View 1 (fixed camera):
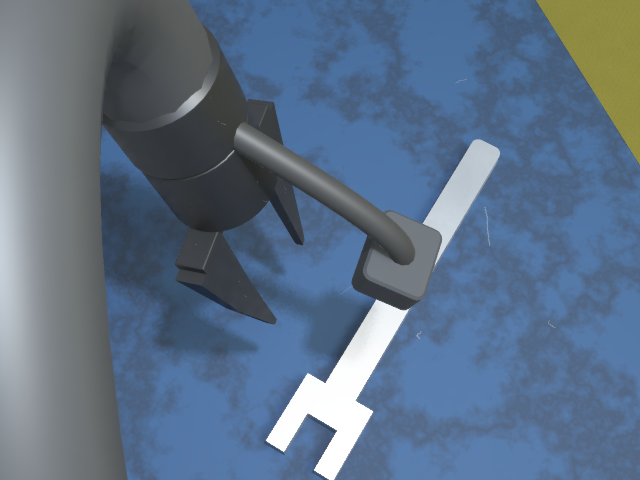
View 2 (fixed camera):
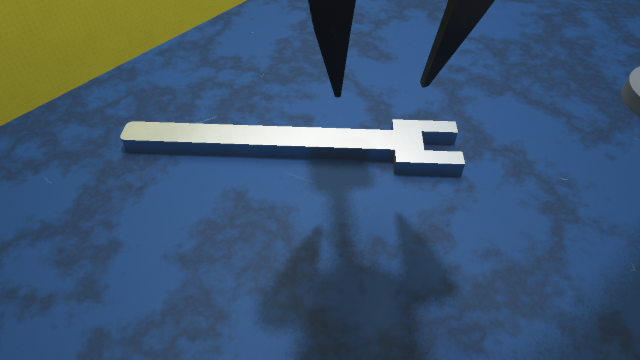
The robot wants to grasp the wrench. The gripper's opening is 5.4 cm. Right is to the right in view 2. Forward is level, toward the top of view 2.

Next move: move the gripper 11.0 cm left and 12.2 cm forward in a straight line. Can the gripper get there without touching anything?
Yes.
